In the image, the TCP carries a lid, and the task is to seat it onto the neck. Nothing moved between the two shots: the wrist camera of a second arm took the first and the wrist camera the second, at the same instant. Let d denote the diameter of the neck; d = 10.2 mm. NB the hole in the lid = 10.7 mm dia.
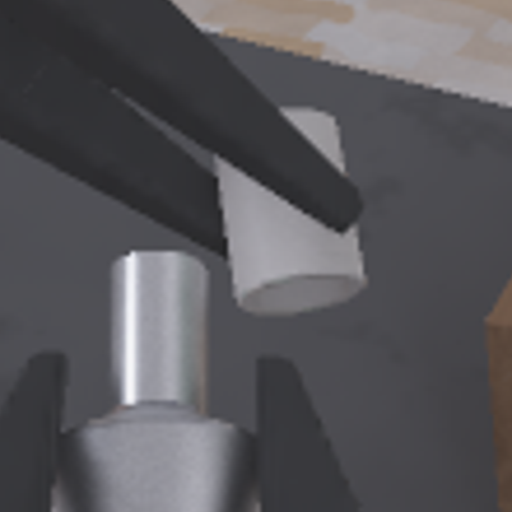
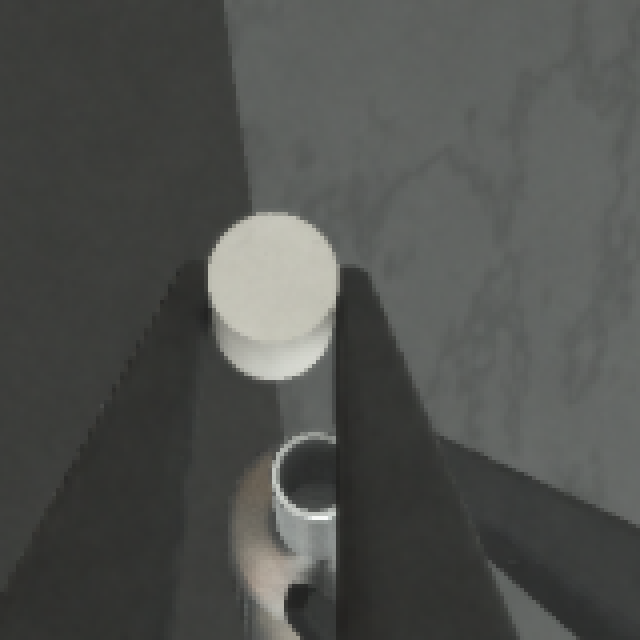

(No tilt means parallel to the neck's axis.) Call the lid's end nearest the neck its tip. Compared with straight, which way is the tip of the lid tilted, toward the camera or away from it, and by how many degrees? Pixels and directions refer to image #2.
Away from the camera, 9°
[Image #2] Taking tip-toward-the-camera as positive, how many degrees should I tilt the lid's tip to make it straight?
9 degrees
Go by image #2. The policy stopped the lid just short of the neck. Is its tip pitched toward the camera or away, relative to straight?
Its tip is pitched away from the camera.
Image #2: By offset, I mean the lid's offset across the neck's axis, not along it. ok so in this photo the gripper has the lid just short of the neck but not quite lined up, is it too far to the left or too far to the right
too far to the left
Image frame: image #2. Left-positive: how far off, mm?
2.9 mm
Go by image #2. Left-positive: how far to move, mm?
-2.9 mm
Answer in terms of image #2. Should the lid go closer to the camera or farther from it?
Closer
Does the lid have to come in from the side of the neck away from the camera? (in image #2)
Yes
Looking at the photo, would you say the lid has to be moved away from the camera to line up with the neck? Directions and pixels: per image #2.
No
